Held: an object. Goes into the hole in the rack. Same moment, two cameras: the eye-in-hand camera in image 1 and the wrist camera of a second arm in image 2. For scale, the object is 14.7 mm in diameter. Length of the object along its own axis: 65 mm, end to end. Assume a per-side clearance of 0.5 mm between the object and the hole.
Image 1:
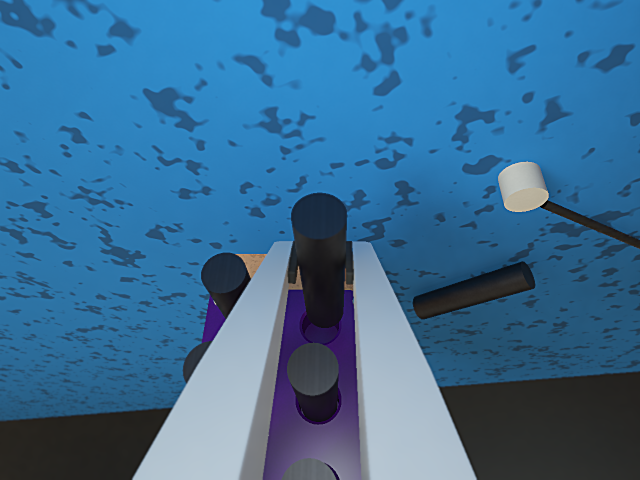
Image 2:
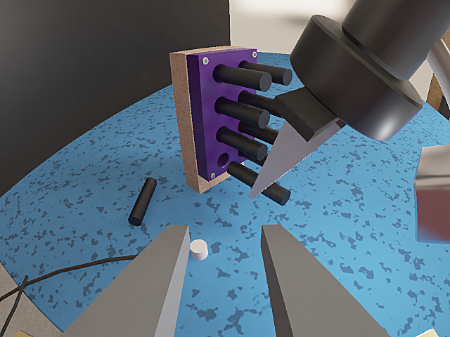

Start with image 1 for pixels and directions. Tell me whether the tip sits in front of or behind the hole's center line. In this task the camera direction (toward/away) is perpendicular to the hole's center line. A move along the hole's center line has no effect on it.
behind

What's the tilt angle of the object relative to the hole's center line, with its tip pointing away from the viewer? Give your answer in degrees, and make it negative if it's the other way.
-1

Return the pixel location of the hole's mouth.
x=320, y=324

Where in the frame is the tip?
x=324, y=310

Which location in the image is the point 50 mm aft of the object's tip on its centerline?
x=320, y=244

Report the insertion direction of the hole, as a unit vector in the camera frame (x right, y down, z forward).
[0.03, 0.51, 0.86]

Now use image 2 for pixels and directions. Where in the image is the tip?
x=232, y=167

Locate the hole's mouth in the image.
x=223, y=160

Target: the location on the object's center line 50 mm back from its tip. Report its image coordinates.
x=272, y=190

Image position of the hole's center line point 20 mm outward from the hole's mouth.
x=237, y=168

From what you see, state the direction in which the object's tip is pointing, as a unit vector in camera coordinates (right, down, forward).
[-0.69, -0.41, 0.60]

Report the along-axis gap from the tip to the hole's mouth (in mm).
14.4 mm

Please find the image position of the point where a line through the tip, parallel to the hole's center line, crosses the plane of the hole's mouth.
x=222, y=161

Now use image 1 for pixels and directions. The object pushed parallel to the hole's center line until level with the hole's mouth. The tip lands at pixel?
x=325, y=322

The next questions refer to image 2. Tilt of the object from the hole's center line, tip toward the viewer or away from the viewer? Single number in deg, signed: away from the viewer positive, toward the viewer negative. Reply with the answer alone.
-1
